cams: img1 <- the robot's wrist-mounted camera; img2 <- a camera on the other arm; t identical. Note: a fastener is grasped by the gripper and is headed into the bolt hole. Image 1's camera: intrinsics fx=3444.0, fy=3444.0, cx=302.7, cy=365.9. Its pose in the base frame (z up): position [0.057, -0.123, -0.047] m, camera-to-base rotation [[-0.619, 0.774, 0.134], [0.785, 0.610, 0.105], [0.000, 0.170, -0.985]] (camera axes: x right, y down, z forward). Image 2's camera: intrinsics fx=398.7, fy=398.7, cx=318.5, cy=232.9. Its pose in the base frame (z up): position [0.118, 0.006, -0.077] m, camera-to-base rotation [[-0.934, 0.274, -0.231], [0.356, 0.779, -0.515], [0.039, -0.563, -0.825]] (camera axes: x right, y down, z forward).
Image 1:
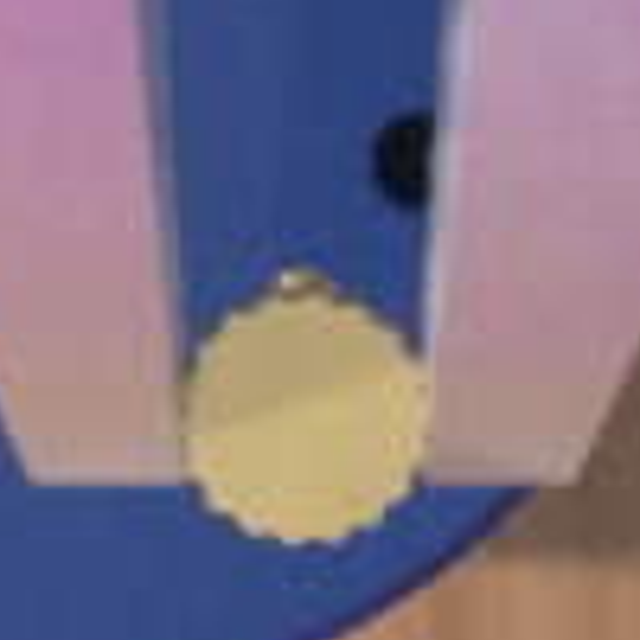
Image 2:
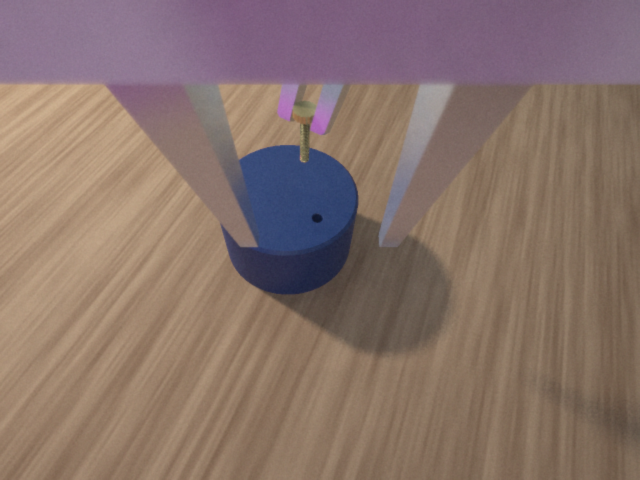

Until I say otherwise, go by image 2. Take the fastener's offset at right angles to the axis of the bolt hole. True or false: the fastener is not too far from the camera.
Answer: False
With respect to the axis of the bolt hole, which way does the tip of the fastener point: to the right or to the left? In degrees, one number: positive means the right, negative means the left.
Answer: 0
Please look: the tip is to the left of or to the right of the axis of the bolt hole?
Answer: left
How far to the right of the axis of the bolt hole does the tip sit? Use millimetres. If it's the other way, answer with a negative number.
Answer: -7
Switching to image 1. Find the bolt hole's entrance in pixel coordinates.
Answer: (423, 161)
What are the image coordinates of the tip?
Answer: (303, 312)
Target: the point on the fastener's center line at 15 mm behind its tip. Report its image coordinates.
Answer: (303, 369)
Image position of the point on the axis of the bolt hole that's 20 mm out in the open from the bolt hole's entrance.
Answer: (436, 206)
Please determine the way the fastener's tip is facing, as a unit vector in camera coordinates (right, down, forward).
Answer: [0.00, -0.17, 0.99]
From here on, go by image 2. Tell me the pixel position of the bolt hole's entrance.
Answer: (317, 217)
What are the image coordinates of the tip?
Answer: (304, 159)
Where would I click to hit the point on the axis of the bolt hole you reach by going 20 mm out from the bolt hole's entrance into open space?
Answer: (319, 192)
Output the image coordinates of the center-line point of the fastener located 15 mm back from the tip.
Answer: (304, 132)
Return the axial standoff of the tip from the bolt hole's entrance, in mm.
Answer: 40
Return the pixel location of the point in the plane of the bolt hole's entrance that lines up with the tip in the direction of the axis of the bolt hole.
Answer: (303, 215)
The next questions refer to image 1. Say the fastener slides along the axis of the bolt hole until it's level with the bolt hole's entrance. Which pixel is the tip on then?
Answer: (303, 203)
